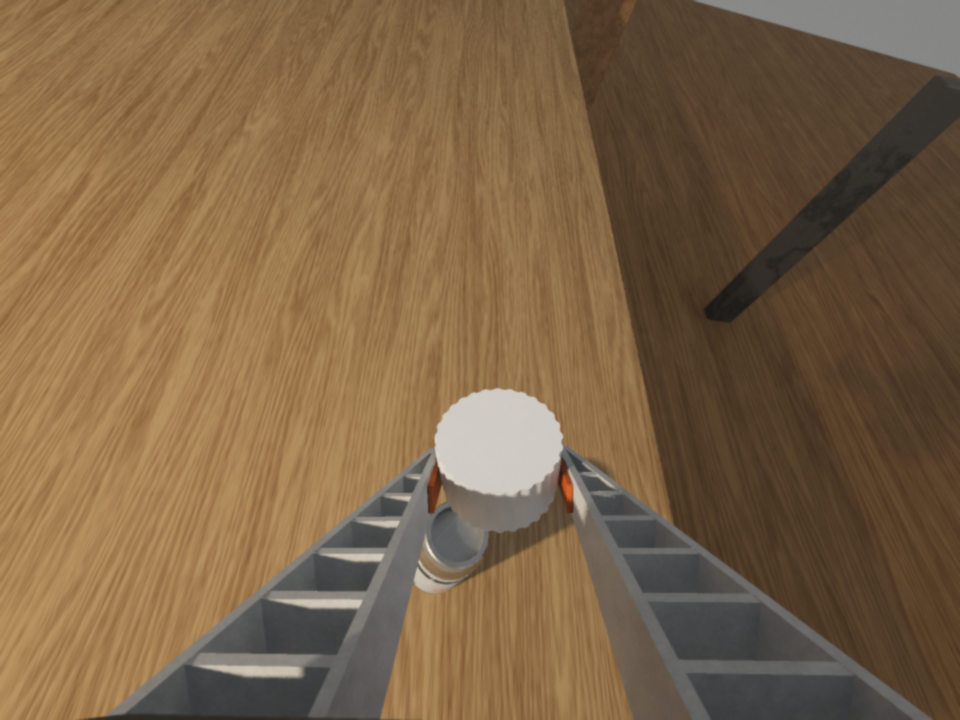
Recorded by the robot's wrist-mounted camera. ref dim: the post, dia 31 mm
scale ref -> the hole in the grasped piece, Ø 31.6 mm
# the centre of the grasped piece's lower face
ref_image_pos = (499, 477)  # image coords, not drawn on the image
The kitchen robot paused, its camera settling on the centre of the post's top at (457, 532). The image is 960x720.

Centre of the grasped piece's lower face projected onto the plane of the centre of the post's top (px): (454, 534)
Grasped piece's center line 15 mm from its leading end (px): (498, 450)
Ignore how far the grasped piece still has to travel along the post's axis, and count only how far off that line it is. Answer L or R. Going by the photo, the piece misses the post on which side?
L
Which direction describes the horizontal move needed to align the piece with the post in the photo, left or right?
Right
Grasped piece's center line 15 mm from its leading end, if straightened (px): (512, 460)
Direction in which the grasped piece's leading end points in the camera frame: [0.06, 0.71, 0.70]
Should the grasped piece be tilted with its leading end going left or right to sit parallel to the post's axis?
Left
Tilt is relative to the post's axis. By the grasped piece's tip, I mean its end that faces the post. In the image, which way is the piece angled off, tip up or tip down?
Tip down
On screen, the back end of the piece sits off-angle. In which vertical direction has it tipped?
Up
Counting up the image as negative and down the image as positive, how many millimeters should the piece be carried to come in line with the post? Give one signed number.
-0.7 mm
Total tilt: 19.2°
